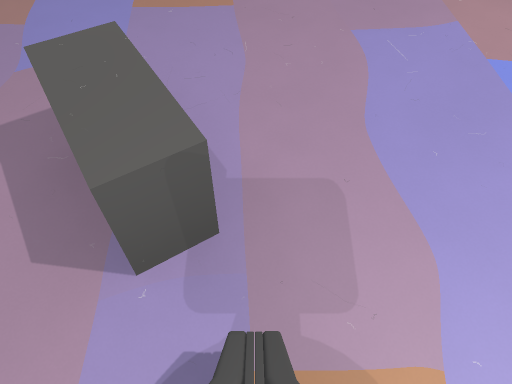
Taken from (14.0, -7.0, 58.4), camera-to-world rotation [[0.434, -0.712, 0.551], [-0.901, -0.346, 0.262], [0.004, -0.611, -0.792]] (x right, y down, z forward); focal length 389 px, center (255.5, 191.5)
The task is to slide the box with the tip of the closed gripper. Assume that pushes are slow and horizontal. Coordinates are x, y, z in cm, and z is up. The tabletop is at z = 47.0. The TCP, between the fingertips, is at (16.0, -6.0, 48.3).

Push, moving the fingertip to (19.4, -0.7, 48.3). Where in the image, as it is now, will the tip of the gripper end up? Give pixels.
(151, 196)

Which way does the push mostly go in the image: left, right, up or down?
up

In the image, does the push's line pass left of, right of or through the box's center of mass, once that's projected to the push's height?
Through it

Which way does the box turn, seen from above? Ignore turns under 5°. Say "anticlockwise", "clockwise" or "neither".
neither
